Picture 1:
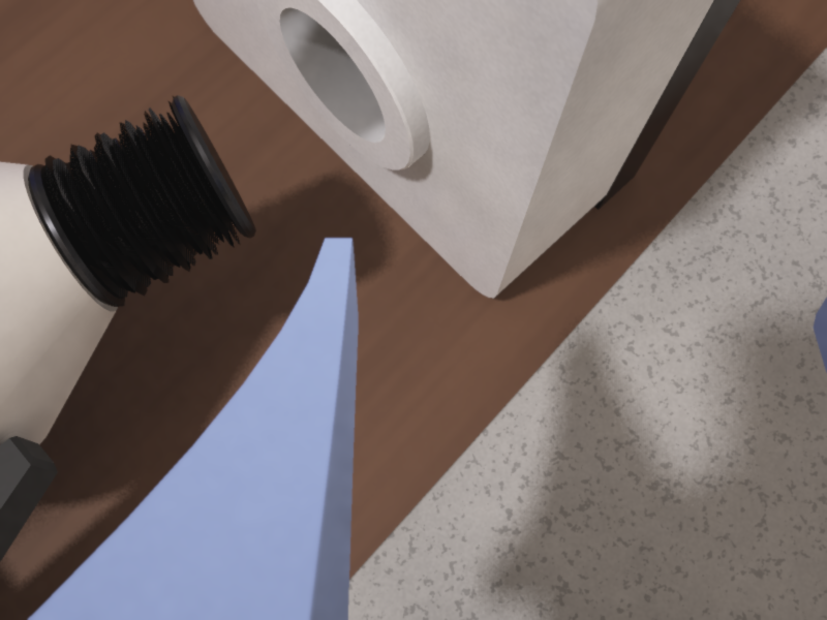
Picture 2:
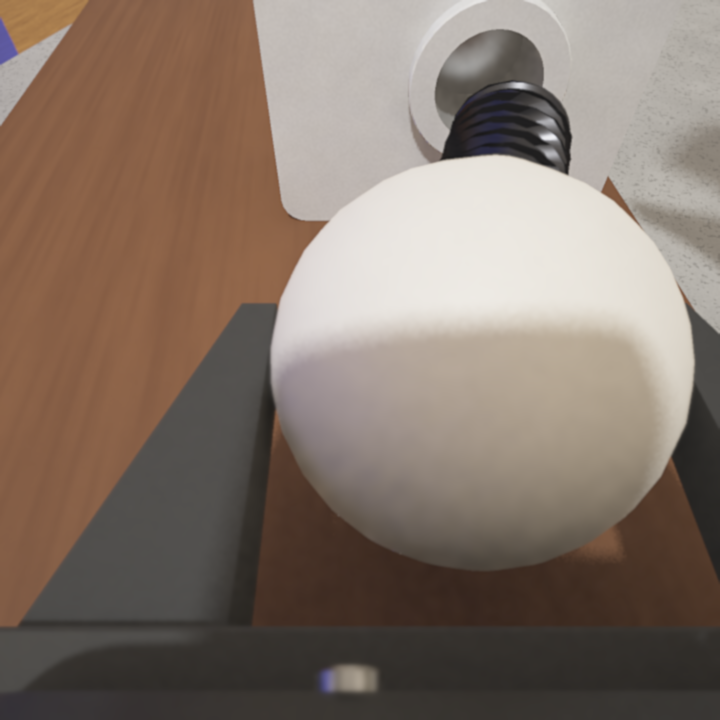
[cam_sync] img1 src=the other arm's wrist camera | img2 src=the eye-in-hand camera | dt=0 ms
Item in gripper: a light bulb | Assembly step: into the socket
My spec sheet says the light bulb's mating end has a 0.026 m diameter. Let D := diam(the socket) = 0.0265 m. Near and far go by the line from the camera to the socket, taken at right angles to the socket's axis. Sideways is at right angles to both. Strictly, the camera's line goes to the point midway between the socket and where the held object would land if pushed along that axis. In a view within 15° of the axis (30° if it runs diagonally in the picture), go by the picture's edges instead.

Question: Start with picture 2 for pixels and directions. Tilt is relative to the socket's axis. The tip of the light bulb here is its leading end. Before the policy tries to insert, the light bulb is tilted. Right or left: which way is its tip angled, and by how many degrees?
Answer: Right, 15.7 degrees

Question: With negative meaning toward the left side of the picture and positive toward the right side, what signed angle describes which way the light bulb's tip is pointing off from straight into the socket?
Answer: +15.7°

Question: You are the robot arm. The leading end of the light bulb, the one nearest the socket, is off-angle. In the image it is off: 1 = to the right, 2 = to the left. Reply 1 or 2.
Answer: 1

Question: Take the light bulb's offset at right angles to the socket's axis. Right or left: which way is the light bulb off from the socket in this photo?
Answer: It's off to the right.
